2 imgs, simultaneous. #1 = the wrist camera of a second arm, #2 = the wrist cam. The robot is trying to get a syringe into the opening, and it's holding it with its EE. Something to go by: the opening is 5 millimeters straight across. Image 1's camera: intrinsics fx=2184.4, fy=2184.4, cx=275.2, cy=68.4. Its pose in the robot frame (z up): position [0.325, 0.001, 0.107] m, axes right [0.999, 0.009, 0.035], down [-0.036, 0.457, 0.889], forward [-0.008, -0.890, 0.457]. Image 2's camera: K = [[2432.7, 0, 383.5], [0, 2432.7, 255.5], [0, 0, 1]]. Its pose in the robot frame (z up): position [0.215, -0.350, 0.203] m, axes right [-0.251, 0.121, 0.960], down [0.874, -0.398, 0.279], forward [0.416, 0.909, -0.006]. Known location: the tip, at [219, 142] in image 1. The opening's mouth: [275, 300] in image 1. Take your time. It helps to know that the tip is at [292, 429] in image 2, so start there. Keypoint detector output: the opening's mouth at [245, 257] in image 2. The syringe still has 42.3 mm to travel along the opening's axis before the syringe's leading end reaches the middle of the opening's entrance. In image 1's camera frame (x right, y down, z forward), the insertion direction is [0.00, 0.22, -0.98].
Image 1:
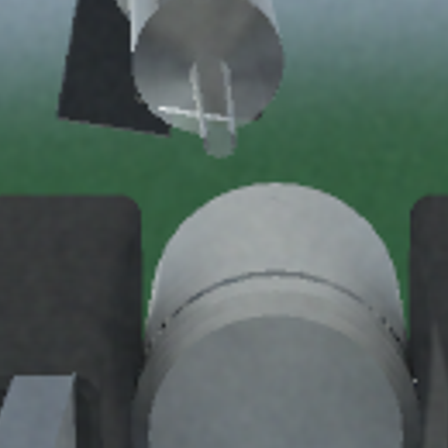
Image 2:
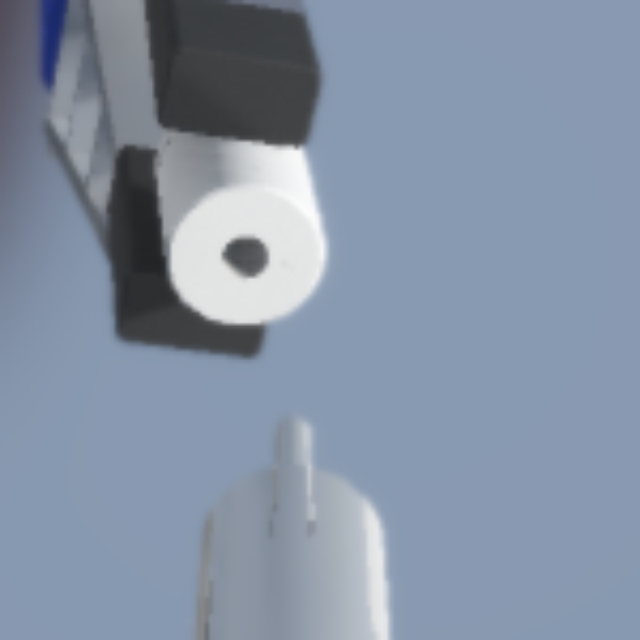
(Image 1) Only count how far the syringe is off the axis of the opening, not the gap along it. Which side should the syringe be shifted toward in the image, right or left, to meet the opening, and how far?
Right, 4.8 mm
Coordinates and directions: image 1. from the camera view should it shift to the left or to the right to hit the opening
to the right
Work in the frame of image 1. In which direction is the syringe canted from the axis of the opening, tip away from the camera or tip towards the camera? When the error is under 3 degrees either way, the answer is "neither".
Away
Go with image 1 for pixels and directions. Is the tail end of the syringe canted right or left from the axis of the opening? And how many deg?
Left, 5 degrees
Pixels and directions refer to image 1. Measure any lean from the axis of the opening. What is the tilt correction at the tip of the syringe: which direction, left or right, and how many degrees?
Left, 5°
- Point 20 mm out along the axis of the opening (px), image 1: [275, 216]
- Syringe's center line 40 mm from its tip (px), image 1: [200, 4]
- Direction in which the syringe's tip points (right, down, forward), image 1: [0.08, 0.32, -0.94]
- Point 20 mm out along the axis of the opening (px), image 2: [261, 351]
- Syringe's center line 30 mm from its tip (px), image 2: [291, 601]
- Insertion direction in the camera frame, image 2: [-0.13, -0.46, 0.88]
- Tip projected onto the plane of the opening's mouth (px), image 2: [253, 216]
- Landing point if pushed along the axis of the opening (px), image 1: [204, 299]
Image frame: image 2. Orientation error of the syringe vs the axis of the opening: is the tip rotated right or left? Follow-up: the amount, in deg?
Right, 5 degrees
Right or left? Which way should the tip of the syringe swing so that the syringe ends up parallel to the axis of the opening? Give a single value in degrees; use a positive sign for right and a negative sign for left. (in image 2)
-5
